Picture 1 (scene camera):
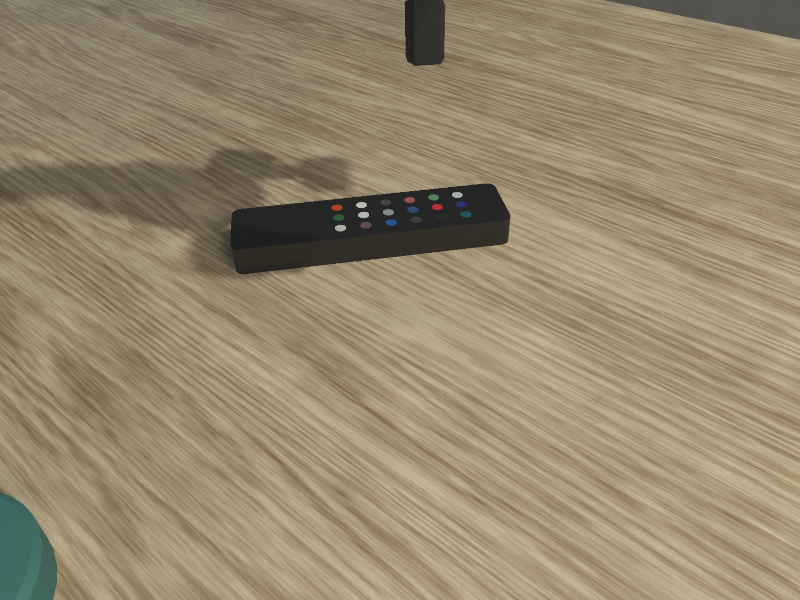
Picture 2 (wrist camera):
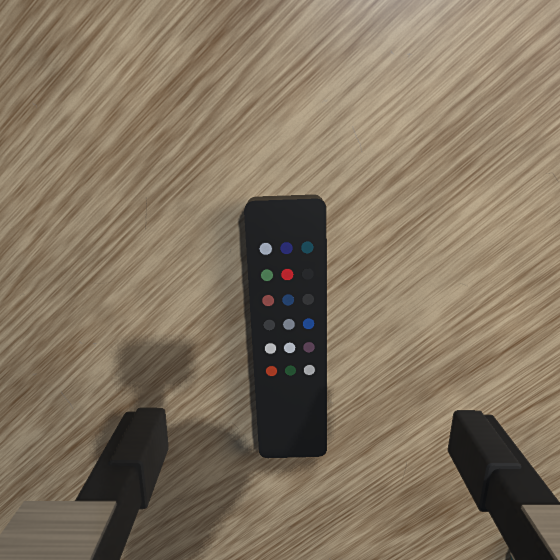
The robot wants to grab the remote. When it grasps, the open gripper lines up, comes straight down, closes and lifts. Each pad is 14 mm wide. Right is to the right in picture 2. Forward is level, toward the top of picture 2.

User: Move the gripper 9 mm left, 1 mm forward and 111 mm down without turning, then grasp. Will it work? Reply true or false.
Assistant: false

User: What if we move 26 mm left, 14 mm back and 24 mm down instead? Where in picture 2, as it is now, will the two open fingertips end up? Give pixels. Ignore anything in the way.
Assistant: (121, 419) and (358, 421)

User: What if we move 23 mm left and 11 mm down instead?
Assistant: (110, 409) and (374, 411)

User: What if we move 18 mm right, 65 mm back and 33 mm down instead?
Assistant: (235, 501) and (443, 503)

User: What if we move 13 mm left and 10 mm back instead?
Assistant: (132, 453) and (408, 455)

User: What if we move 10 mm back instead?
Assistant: (169, 453) and (446, 456)

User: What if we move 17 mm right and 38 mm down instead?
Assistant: (230, 370) and (455, 372)

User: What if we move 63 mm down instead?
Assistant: (200, 343) and (400, 345)

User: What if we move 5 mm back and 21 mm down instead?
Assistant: (182, 404) and (428, 406)
